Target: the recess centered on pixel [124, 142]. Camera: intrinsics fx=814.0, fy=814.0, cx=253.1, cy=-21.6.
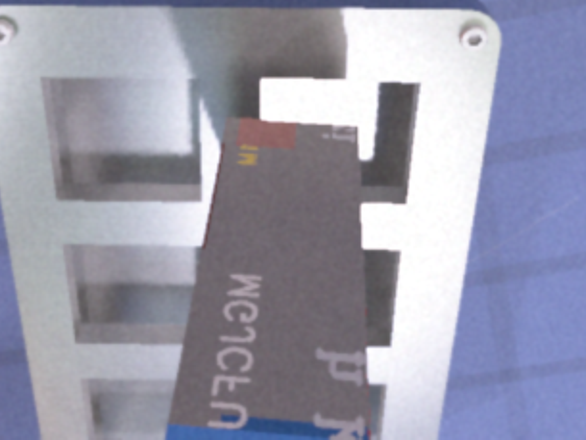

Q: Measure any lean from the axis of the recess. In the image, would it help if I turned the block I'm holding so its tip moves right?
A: No

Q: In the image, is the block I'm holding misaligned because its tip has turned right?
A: Yes

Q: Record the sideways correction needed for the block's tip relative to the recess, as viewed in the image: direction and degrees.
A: Left, 4°

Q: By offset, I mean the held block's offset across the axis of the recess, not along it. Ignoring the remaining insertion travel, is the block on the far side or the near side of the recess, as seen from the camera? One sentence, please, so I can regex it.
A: It is on the near side.

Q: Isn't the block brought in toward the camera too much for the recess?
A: Yes

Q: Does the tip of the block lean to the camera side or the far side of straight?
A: It leans to the camera side, by 3°.

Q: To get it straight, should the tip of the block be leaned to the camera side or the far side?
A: Lean it 3° to the far side.

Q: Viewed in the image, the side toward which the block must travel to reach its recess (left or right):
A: Left

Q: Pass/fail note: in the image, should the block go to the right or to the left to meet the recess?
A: To the left

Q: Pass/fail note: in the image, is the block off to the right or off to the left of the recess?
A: Off to the right
